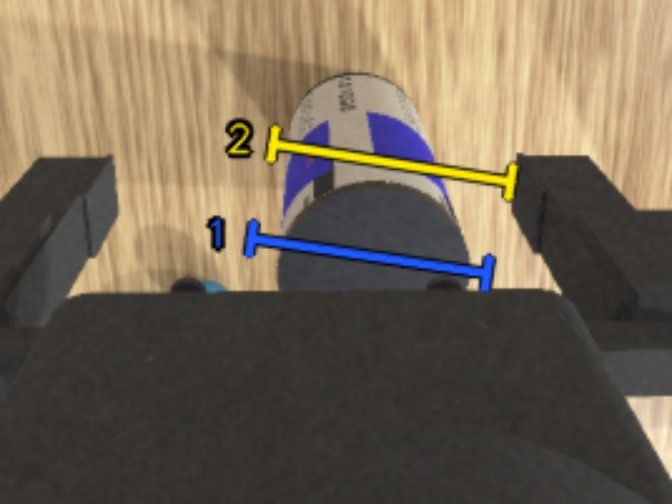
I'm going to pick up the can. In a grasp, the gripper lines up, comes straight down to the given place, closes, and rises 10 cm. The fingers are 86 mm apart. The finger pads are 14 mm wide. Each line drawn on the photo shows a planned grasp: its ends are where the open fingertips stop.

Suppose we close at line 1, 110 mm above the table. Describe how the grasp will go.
It's held firmly, and lifts cleanly.
